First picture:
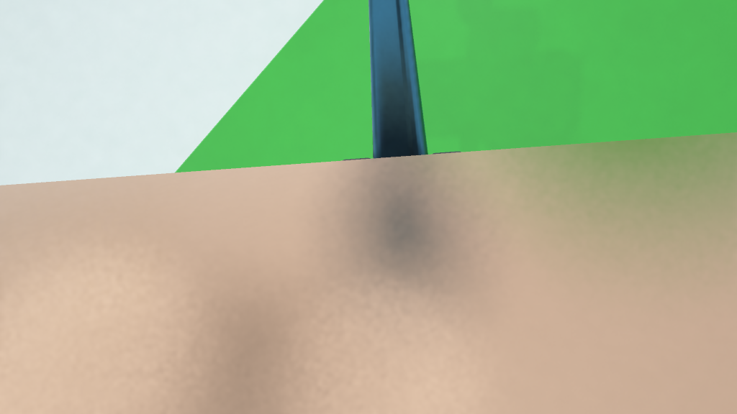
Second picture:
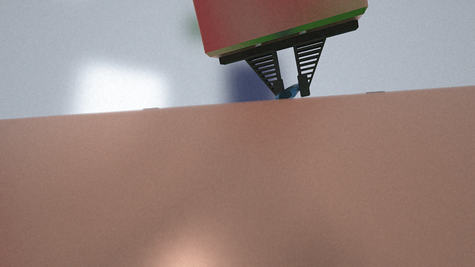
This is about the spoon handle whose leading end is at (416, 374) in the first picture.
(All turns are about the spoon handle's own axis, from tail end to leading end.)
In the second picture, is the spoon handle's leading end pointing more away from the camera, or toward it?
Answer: toward
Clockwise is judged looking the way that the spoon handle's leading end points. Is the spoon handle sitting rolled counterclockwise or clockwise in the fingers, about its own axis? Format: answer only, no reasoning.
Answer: clockwise
